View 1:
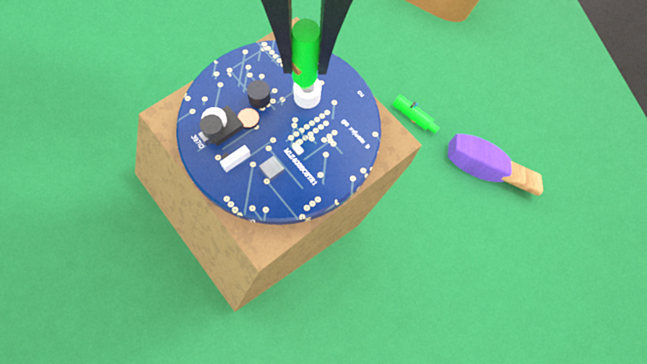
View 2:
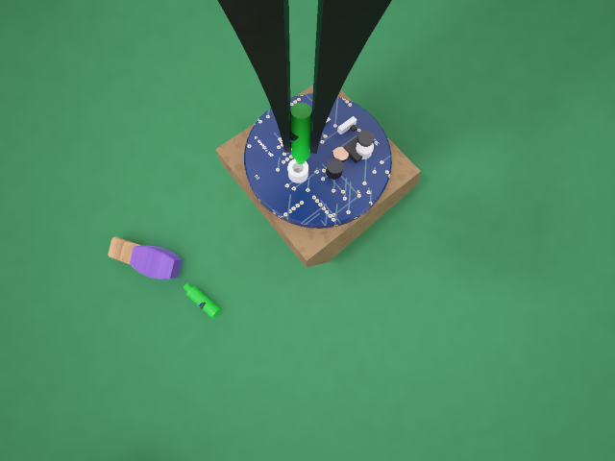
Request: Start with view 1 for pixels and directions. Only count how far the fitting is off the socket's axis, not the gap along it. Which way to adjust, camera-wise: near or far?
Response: Far.
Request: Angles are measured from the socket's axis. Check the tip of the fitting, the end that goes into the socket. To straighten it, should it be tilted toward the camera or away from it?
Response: Toward the camera
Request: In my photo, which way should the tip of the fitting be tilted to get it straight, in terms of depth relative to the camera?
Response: Toward the camera
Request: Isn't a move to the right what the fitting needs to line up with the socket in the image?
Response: Yes
